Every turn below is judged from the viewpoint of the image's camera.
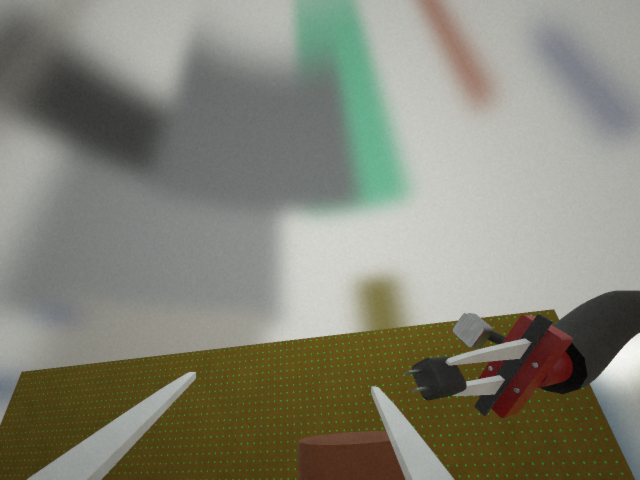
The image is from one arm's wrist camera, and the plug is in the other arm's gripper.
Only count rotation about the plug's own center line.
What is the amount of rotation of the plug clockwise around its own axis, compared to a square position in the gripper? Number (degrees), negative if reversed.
25
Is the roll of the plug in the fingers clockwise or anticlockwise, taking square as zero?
clockwise
